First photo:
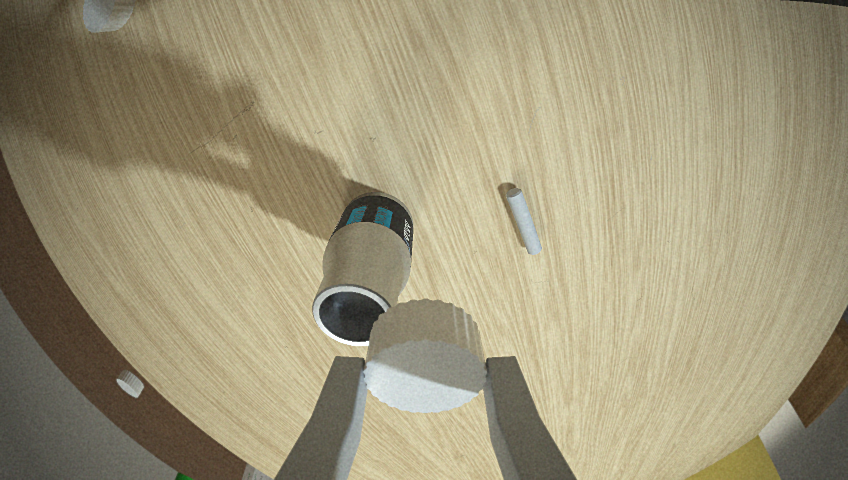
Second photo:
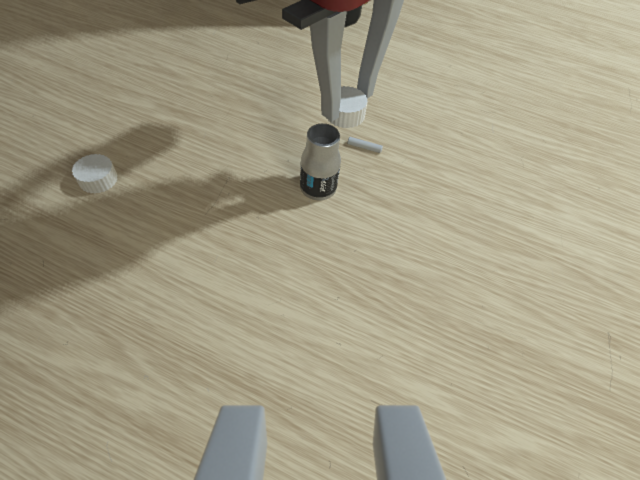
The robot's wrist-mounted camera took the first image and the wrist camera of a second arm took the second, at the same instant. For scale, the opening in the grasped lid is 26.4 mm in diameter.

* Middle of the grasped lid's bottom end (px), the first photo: [425, 340]
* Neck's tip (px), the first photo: [352, 318]
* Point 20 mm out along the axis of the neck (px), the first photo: [340, 372]
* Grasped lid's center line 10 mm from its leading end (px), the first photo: [425, 368]
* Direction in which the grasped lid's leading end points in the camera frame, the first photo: [0.00, -0.48, 0.88]
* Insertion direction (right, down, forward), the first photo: [0.00, -0.50, 0.87]
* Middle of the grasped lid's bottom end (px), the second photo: [344, 114]
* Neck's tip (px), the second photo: [323, 134]
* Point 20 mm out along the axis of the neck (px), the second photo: [325, 113]
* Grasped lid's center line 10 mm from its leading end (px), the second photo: [346, 103]
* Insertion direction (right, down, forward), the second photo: [-0.07, 0.55, 0.83]
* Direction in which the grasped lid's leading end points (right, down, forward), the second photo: [-0.05, 0.57, 0.82]
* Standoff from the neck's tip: 7.4 mm
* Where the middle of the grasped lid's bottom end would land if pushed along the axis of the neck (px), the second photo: [343, 122]
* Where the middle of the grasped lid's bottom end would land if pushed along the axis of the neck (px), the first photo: [425, 322]
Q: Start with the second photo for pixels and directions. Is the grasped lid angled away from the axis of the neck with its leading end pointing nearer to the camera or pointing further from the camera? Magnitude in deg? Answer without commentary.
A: Nearer, 1 degree
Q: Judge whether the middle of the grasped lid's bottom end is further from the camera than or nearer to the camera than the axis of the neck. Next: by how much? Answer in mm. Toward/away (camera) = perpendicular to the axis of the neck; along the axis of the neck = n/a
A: Further, 16.1 mm
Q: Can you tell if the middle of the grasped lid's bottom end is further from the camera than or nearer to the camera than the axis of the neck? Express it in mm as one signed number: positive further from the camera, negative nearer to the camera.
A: 16.1
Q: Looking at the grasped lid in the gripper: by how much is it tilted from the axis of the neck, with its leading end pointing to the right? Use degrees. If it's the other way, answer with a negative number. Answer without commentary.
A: 1
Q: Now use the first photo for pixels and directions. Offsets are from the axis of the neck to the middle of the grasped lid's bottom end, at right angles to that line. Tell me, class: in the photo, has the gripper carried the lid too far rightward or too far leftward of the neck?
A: It has carried it too far rightward.
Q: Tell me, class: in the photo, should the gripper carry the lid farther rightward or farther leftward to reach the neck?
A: It should carry it farther leftward.
